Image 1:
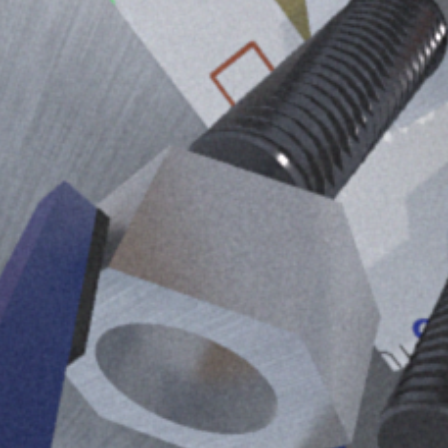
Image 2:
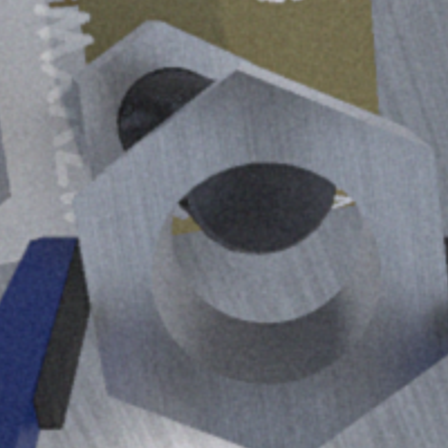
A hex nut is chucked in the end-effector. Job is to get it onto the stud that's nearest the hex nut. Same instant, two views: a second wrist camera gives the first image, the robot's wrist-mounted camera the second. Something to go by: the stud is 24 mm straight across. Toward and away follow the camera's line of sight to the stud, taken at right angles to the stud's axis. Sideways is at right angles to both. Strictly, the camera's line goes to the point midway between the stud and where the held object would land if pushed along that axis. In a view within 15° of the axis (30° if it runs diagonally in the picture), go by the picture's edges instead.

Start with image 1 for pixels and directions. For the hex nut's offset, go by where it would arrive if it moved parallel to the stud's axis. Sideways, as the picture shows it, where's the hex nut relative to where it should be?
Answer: Too far right
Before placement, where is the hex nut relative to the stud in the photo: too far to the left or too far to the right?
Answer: It's too far to the right.
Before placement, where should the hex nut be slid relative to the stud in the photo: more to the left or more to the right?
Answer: It should be slid more to the left.
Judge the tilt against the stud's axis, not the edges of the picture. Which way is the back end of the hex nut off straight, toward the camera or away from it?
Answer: Away from the camera, by 6°.
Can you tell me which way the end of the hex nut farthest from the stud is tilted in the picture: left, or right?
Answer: Right
